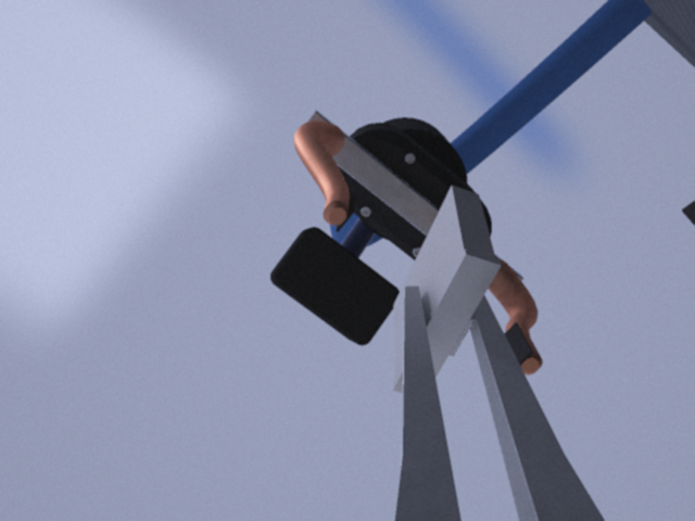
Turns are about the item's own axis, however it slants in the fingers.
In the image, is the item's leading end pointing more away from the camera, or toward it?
away

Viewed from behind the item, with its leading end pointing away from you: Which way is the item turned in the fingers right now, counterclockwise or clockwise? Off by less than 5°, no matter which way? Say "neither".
clockwise

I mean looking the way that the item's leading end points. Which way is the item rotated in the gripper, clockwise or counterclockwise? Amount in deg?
18.8° clockwise

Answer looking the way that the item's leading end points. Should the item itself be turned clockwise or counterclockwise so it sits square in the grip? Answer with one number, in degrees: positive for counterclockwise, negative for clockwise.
18.8
